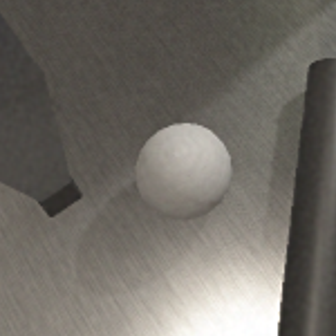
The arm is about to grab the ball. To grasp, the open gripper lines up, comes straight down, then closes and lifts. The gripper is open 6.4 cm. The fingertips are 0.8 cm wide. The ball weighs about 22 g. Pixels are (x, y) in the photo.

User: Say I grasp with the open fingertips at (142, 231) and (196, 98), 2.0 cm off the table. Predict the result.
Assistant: It's held firmly, and lifts cleanly.
